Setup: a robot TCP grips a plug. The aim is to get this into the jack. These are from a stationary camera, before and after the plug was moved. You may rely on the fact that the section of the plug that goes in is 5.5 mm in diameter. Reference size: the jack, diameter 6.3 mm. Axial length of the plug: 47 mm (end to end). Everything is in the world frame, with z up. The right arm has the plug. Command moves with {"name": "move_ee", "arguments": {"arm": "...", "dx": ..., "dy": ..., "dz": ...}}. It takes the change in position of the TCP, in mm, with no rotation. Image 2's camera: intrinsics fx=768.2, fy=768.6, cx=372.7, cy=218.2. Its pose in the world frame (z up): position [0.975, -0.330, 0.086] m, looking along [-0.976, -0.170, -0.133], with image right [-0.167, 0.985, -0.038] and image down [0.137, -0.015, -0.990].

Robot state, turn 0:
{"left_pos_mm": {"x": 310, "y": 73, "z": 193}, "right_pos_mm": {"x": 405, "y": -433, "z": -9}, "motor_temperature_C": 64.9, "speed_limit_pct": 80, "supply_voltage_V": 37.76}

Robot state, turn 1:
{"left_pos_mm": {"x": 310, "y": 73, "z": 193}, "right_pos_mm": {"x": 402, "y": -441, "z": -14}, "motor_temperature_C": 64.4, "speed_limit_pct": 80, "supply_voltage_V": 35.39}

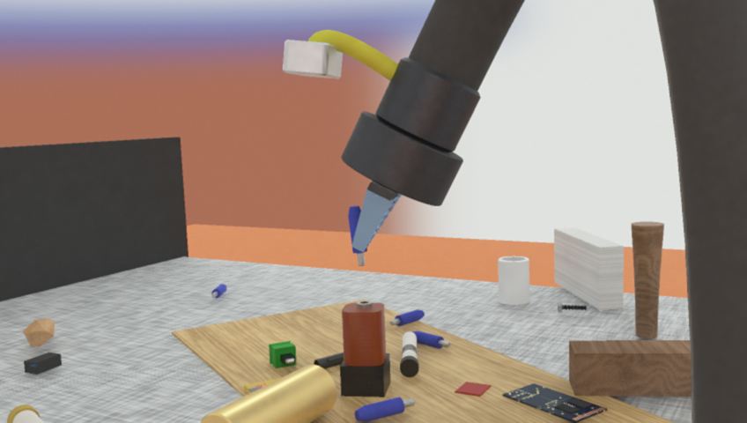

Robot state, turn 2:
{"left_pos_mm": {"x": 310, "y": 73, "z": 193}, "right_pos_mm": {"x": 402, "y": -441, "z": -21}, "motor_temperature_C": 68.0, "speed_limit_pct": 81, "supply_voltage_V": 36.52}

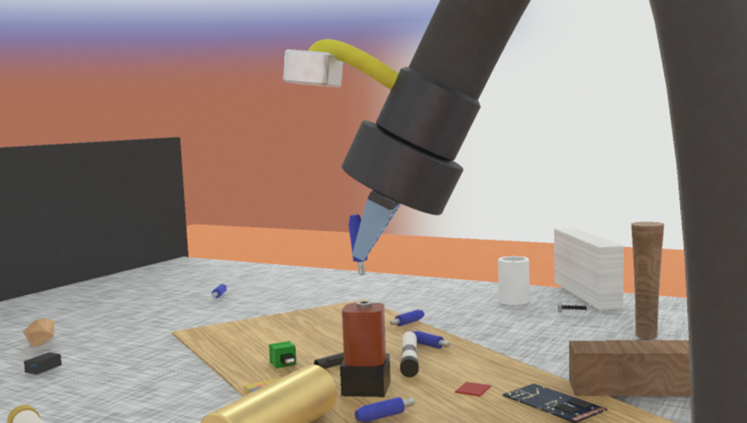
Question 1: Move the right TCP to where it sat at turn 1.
{"name": "move_ee", "arguments": {"arm": "right", "dx": 0, "dy": 0, "dz": 7}}
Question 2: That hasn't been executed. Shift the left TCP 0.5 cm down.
{"name": "move_ee", "arguments": {"arm": "left", "dx": 0, "dy": 0, "dz": -5}}
